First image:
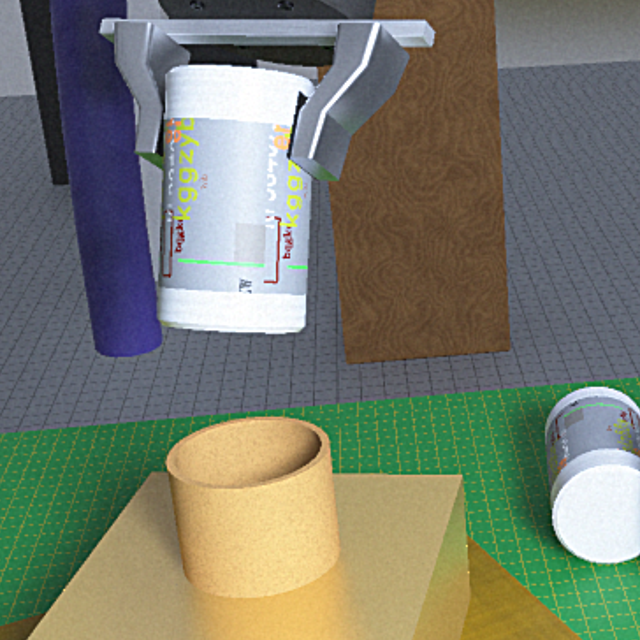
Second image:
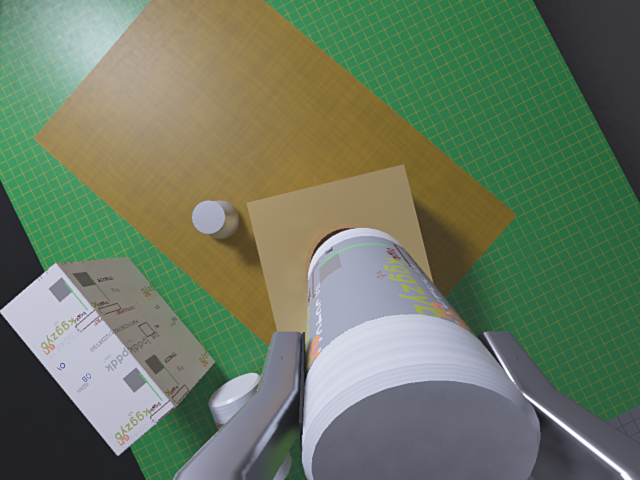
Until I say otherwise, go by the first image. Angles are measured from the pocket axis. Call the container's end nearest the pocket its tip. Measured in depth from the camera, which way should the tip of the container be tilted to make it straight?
Away from the camera
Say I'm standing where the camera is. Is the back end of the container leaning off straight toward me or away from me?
Away
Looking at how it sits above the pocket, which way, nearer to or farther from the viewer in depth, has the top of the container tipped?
Away from the viewer
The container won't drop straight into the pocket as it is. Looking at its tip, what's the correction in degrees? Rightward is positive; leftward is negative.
+9.7°
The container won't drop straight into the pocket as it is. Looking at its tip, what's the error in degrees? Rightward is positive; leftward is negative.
-9.7°
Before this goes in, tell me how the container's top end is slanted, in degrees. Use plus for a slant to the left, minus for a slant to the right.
-9.7°
